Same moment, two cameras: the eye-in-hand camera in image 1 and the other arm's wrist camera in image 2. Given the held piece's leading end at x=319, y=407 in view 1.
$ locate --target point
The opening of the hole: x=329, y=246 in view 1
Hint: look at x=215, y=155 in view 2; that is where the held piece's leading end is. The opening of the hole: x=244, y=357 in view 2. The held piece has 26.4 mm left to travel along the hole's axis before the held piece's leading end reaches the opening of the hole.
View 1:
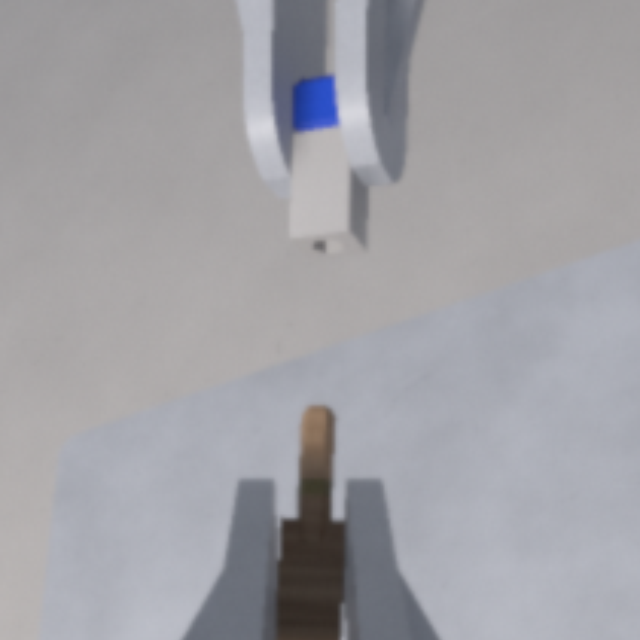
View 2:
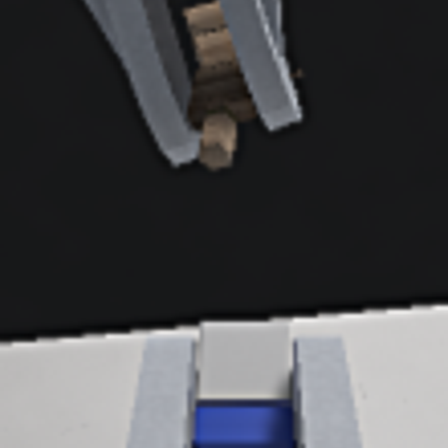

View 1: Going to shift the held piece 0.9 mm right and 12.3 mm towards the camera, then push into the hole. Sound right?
No. That move goes the wrong way. Turn the held piece 15° counterclockwise, as seen from its back end. Shift the held piece 0.9 mm right and 12.3 mm away from the camera. Then push it straight in.
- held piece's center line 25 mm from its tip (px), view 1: x=310, y=603
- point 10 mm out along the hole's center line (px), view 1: x=327, y=314
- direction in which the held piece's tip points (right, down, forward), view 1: [0.04, -1.00, 0.07]
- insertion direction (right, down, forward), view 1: [0.02, -1.00, 0.09]
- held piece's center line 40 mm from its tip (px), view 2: x=230, y=57
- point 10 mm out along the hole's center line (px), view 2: x=244, y=313
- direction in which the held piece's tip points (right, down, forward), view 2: [-0.03, 0.53, -0.85]
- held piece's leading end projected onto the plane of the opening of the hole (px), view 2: x=210, y=252
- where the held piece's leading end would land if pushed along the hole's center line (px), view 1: x=322, y=208
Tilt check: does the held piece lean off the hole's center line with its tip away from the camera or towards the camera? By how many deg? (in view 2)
towards, 1°
